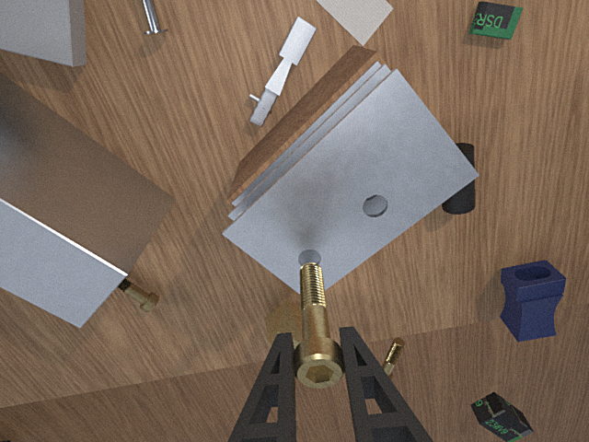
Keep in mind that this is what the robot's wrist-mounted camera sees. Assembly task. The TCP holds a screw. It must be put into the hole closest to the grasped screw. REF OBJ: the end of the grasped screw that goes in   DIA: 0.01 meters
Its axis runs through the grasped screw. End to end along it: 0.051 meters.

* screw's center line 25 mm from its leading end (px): x=314, y=313
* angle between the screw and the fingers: 0 degrees
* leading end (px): x=310, y=271
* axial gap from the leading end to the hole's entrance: 1.17 cm
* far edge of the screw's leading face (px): x=311, y=280
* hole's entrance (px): x=309, y=259
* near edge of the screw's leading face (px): x=309, y=262
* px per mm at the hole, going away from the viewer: 1.8
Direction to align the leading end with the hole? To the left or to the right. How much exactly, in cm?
0.00 cm
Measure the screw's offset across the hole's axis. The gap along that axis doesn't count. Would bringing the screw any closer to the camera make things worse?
Yes
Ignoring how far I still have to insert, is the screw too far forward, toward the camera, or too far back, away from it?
It's too far forward.
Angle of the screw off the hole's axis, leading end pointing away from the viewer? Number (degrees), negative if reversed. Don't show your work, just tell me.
0
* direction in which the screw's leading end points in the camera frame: [-0.01, -0.49, 0.87]
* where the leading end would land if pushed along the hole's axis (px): x=309, y=255
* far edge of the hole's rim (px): x=310, y=268
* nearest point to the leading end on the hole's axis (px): x=311, y=274
